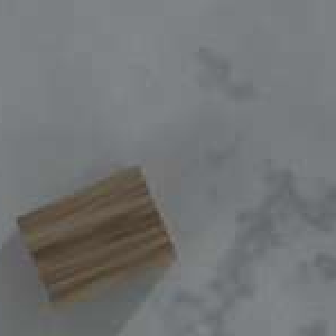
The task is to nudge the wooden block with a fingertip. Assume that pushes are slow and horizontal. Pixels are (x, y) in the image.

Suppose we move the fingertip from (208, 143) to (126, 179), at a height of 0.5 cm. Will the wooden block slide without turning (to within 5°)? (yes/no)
no
